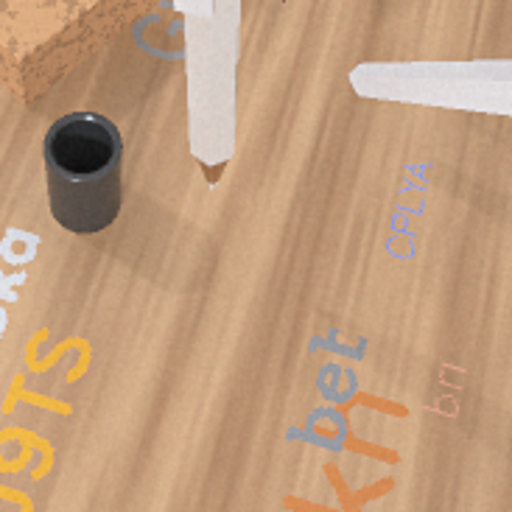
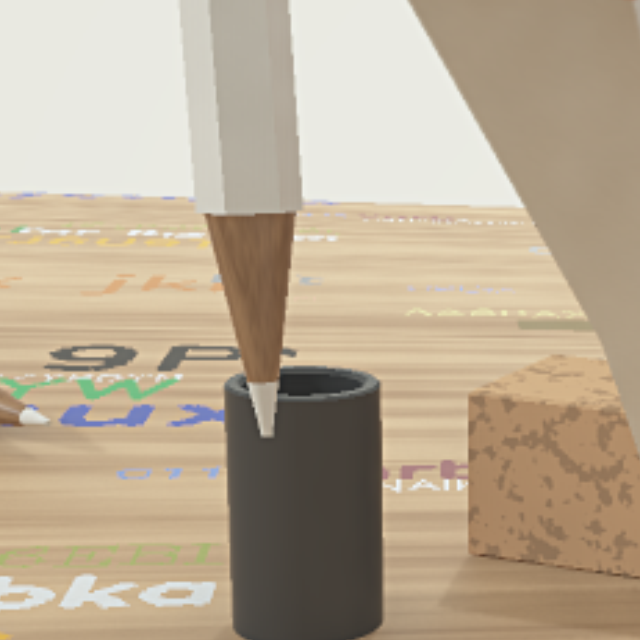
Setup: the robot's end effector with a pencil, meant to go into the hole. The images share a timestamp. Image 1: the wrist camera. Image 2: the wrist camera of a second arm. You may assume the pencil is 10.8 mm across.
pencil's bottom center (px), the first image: (212, 188)
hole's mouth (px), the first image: (82, 145)
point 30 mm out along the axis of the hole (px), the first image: (80, 83)
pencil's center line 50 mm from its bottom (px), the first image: (212, 88)
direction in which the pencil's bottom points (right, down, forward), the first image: [0.00, 0.49, 0.87]
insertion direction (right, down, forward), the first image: [-0.08, 0.51, 0.86]
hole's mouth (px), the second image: (303, 381)
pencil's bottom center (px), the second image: (267, 435)
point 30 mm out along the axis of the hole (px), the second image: (297, 145)
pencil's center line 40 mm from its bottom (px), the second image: (238, 58)
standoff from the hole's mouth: 1.6 mm
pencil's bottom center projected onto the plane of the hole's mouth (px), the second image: (267, 449)
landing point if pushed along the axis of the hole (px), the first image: (212, 190)

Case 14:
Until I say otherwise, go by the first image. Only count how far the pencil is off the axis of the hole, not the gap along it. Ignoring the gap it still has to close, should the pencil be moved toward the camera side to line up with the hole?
No

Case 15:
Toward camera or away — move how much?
10.1 mm away from the camera.

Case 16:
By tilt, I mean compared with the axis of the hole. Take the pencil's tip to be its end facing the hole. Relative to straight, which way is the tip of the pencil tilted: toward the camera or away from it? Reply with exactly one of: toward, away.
away

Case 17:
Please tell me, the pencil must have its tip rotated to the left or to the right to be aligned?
To the left.

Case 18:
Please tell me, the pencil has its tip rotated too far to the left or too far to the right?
Too far to the right.
